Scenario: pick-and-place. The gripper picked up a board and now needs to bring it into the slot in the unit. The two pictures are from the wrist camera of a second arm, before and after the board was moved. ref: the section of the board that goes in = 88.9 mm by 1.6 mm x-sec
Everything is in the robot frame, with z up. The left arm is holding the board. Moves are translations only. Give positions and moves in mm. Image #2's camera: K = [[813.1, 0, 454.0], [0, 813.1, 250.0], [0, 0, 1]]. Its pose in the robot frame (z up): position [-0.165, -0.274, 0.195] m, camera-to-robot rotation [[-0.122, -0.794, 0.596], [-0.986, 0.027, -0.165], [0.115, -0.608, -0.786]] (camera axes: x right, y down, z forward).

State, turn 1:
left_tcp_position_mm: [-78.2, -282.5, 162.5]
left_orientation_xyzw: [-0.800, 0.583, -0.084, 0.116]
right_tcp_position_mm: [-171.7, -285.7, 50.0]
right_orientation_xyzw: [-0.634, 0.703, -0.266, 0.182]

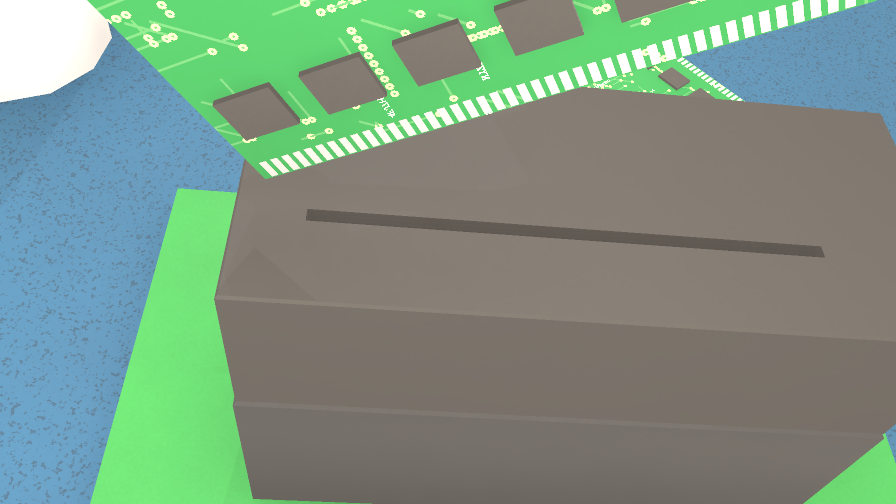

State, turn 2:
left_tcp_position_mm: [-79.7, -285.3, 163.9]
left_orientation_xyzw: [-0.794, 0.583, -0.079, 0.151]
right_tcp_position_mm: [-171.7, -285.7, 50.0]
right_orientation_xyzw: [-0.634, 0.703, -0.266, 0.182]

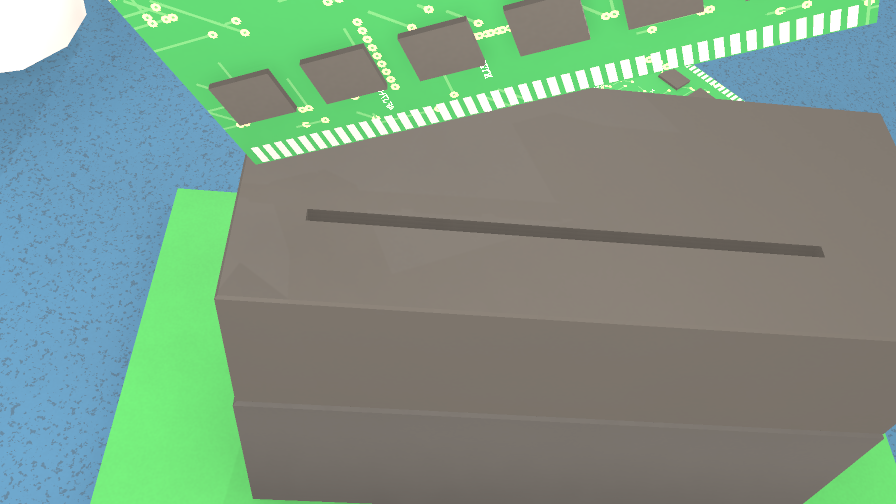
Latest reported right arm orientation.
[-0.634, 0.703, -0.266, 0.182]
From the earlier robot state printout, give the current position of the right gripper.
[-171.7, -285.7, 50.0]
